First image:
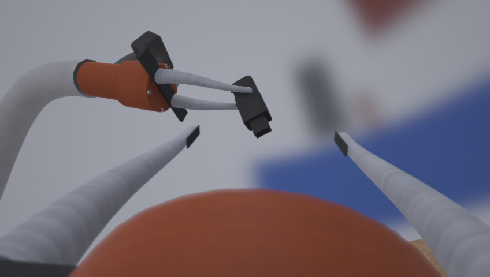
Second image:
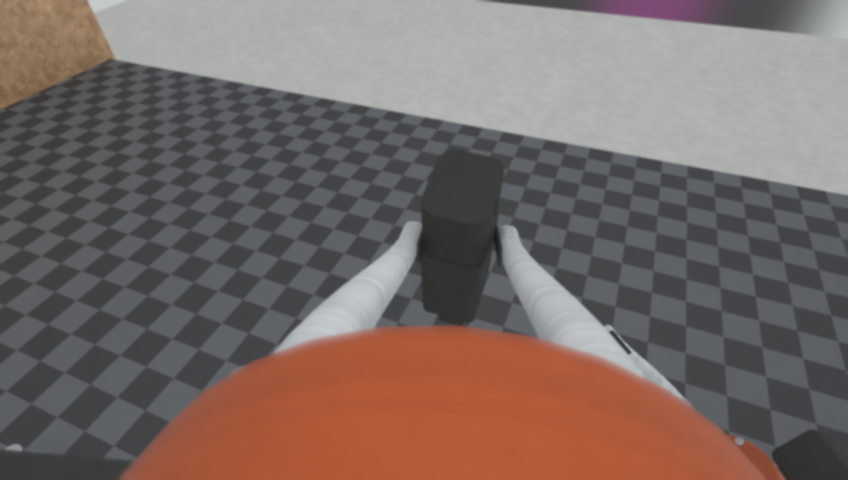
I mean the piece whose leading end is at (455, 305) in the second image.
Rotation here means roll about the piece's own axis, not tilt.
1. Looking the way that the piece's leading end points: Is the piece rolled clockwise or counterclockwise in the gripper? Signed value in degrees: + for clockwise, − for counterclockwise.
13.3
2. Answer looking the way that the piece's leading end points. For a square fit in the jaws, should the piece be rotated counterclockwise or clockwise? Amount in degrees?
Counterclockwise, 13.3 deg
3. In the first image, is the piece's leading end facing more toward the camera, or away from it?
Toward
